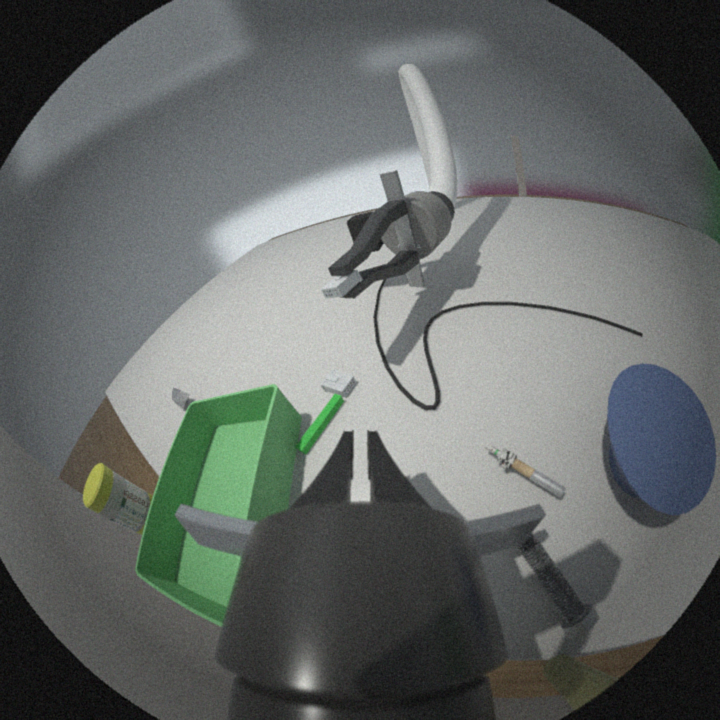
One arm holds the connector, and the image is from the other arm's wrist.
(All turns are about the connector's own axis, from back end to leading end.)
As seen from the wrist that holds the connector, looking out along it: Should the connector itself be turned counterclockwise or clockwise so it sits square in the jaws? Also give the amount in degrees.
9° counterclockwise
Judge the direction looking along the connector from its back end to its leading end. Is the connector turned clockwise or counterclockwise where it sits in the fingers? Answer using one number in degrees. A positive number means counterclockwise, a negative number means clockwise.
-9
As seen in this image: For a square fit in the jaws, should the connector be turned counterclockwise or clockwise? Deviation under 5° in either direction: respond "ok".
Clockwise
